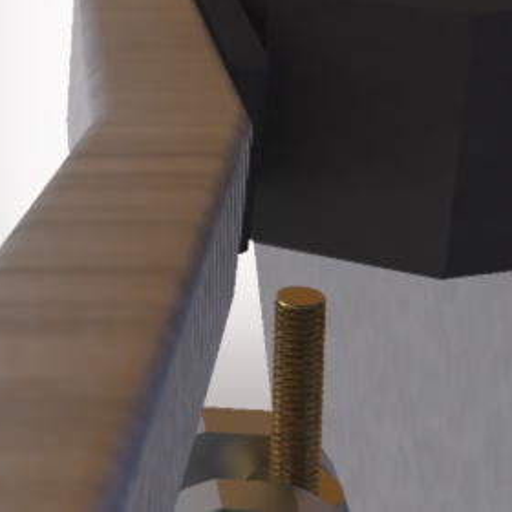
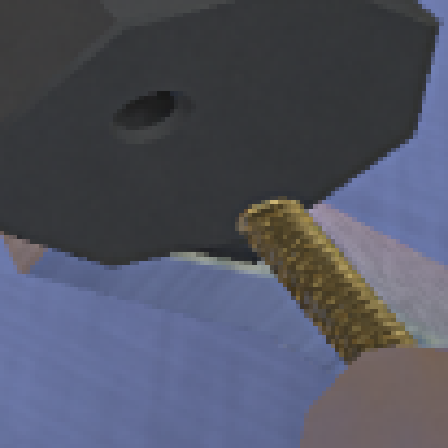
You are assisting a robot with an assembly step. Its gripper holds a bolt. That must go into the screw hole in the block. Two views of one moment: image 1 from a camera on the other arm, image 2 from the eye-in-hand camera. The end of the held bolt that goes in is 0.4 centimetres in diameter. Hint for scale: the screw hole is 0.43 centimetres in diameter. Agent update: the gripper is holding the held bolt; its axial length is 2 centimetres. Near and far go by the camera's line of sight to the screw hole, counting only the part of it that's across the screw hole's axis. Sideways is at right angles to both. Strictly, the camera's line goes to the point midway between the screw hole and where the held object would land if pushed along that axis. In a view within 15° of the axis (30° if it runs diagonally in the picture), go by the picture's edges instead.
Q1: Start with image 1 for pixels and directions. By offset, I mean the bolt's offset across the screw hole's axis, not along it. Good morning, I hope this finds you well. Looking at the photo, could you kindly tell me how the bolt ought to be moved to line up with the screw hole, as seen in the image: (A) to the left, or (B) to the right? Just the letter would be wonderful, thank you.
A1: B
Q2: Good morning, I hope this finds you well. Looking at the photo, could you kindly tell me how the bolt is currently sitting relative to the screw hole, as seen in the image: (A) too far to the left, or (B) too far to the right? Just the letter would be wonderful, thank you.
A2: A
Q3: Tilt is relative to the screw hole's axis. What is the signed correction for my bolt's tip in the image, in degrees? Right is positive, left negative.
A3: 3°
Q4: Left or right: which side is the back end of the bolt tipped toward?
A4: Right
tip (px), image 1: [300, 295]
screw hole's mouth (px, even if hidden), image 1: [346, 166]
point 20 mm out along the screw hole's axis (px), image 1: [323, 405]
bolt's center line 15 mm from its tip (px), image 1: [295, 468]
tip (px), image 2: [268, 215]
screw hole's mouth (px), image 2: [151, 117]
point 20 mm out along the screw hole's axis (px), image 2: [359, 358]
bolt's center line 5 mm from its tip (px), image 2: [322, 281]
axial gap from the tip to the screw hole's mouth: 10.9 mm
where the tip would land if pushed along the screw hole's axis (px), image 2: [160, 94]
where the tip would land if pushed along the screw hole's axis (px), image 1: [312, 163]
